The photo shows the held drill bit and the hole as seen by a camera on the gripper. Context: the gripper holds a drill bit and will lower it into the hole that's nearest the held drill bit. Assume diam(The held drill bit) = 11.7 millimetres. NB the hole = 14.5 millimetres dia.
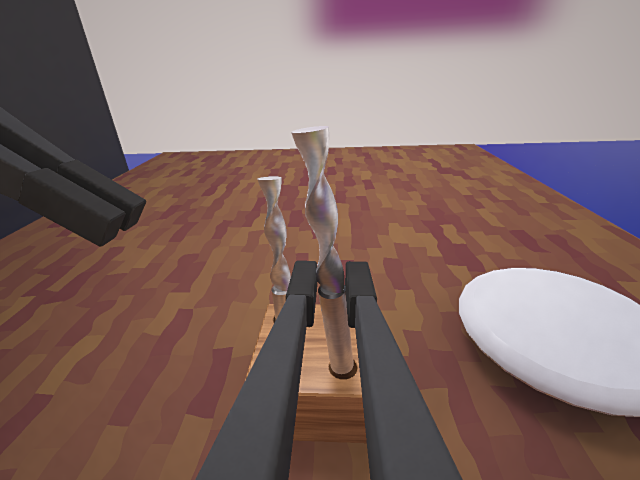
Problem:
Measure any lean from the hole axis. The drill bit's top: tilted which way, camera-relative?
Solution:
Toward the camera.

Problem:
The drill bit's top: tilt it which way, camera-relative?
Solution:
Away from the camera.

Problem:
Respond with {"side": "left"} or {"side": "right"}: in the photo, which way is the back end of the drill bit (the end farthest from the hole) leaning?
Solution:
{"side": "left"}
